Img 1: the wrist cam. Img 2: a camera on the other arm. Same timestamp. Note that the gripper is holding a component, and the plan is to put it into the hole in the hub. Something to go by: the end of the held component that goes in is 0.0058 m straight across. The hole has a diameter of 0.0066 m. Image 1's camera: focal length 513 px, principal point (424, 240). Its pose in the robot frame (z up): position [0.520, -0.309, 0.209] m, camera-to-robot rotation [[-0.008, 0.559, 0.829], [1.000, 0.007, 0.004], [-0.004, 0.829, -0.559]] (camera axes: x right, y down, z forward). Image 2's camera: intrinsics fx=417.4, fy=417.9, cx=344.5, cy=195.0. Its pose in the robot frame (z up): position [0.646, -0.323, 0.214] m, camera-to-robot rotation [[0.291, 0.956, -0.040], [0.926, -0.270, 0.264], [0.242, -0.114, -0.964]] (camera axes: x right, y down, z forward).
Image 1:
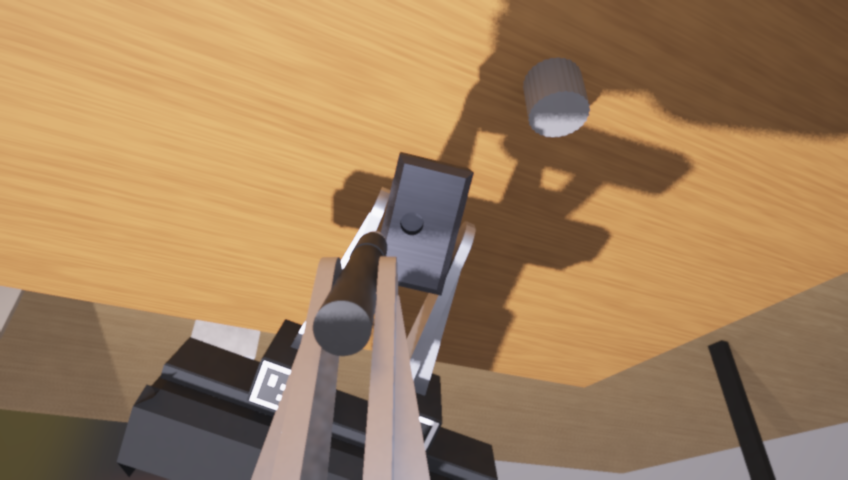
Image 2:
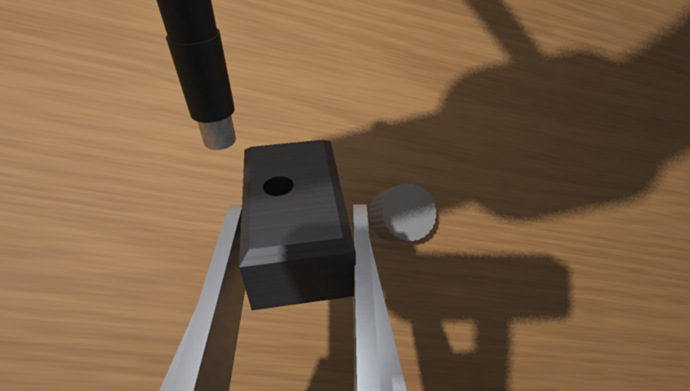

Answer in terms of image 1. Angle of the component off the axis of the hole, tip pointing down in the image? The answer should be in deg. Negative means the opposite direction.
0
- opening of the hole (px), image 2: (278, 185)
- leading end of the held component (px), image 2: (220, 141)
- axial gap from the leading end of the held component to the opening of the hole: 15.0 mm
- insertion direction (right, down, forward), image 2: [0.01, 0.75, 0.66]
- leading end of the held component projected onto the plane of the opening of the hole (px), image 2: (235, 202)
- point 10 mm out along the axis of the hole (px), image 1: (411, 230)
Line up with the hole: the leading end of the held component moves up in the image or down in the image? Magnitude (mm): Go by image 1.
up, 1.7 mm
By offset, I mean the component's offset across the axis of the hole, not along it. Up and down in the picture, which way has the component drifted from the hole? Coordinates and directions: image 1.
Down
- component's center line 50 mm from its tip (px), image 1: (348, 310)
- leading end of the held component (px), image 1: (374, 241)
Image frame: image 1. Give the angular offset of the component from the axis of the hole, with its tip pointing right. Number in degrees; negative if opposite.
0
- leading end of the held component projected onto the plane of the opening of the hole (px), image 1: (378, 230)
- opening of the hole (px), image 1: (411, 223)
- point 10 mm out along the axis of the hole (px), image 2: (272, 147)
